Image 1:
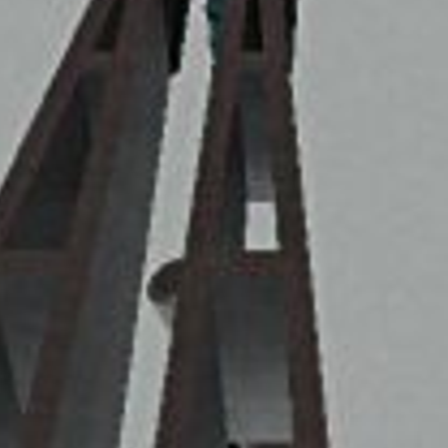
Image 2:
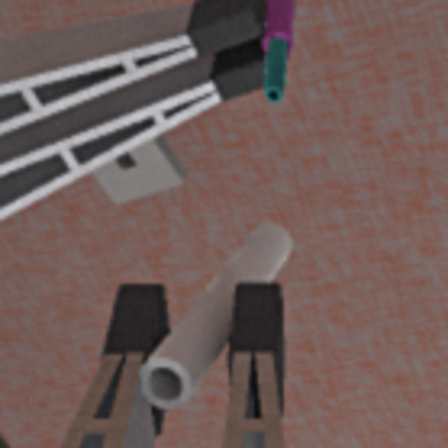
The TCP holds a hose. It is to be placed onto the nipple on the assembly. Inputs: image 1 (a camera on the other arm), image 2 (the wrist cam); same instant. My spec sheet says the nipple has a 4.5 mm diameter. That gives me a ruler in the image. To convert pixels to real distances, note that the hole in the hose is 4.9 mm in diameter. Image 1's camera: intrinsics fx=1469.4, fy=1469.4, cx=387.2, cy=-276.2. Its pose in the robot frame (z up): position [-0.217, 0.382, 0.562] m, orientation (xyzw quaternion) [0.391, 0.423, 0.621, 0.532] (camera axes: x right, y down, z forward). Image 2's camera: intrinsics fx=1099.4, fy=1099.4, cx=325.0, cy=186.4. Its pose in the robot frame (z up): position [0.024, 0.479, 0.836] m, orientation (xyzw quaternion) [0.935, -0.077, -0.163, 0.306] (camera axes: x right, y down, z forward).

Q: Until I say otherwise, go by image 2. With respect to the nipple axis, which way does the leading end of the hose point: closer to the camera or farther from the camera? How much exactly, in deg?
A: farther, 14.8°

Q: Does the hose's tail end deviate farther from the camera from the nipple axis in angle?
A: no

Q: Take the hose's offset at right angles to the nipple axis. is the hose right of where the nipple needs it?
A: yes

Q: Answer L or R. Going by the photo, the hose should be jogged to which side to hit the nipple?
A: L

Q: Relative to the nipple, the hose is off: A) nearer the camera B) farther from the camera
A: B

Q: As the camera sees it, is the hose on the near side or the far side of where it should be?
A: the far side

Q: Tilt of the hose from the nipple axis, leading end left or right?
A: right

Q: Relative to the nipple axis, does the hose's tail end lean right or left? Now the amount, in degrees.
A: left, 14.0°

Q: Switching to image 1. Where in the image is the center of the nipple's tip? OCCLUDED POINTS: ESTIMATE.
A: (231, 94)

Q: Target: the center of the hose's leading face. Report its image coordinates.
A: (171, 279)

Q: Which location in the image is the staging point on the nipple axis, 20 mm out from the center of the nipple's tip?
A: (241, 197)

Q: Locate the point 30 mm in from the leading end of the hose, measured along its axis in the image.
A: (253, 416)

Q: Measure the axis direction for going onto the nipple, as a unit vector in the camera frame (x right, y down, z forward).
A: [0.00, -0.82, -0.57]

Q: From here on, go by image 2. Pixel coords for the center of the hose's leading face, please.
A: (271, 242)

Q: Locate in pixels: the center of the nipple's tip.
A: (273, 95)

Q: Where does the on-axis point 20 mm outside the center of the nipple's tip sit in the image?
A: (269, 150)

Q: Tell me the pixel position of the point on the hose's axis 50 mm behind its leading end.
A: (171, 375)

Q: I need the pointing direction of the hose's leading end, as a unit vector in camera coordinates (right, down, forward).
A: [0.22, -0.31, 0.93]

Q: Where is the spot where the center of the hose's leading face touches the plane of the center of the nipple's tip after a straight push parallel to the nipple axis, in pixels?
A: (278, 141)

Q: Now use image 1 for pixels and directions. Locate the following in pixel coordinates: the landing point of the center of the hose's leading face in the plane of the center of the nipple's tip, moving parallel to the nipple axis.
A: (148, 115)
